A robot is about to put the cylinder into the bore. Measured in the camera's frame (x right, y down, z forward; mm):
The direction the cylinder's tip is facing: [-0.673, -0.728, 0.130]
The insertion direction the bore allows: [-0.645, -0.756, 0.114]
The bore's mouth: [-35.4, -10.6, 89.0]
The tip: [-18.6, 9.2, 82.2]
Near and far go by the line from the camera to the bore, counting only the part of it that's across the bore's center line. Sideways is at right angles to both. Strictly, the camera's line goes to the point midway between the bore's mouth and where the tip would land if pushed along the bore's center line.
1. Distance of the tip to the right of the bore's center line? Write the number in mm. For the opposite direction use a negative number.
-1.0
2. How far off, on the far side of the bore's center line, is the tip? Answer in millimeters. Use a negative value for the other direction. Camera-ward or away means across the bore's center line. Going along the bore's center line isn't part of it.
-3.7
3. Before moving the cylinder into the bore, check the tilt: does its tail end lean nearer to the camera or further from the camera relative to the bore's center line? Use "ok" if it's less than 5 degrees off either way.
ok
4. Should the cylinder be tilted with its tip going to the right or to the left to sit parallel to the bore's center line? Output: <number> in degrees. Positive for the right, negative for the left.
2
